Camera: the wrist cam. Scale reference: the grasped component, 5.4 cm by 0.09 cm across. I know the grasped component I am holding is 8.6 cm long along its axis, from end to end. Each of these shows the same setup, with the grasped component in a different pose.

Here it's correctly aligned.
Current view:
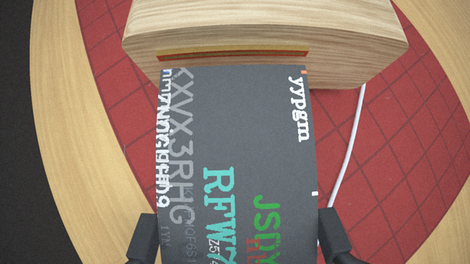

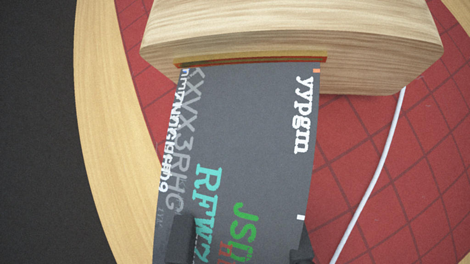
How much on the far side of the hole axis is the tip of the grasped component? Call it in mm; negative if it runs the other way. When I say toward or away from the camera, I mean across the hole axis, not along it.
-1.9
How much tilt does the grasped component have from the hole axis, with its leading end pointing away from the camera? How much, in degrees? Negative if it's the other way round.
-1
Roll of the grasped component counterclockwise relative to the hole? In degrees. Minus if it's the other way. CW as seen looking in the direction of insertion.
12

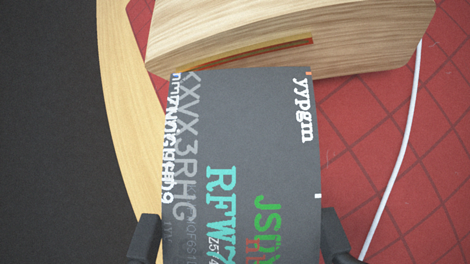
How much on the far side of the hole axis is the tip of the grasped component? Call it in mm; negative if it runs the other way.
-0.1
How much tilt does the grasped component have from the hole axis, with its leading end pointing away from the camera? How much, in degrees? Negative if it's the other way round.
3
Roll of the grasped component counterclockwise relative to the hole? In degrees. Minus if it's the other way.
-19

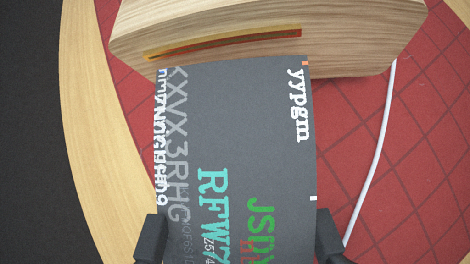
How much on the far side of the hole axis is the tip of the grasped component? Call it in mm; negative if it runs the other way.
2.6
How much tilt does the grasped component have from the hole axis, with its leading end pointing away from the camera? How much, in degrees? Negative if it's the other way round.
-6
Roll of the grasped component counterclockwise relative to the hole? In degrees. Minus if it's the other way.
-3

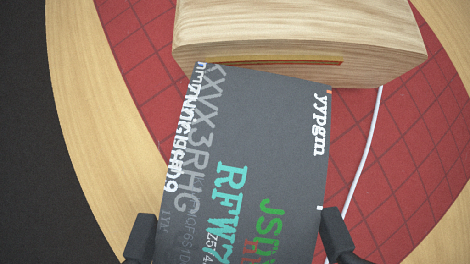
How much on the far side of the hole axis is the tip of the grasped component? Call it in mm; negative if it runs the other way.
-4.6
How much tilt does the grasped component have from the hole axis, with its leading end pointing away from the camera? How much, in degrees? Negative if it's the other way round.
10
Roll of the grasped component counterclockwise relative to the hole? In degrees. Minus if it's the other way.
-2

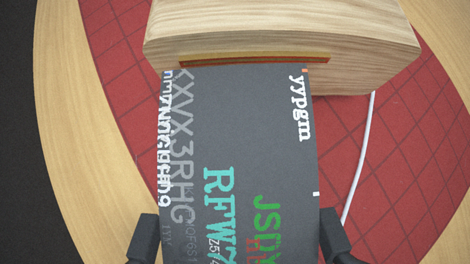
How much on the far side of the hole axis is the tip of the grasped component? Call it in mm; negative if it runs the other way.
-0.9
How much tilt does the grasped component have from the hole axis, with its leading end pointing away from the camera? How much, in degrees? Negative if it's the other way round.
-2
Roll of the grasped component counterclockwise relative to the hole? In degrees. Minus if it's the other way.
3

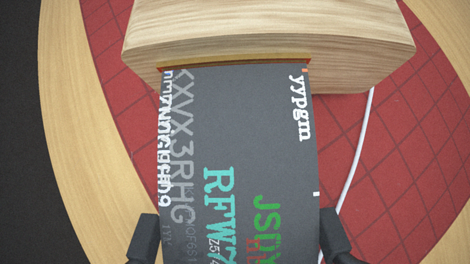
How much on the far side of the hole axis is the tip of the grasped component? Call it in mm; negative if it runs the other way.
-0.1
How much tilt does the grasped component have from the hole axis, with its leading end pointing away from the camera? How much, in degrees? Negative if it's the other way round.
0
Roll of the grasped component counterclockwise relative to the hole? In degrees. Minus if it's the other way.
0
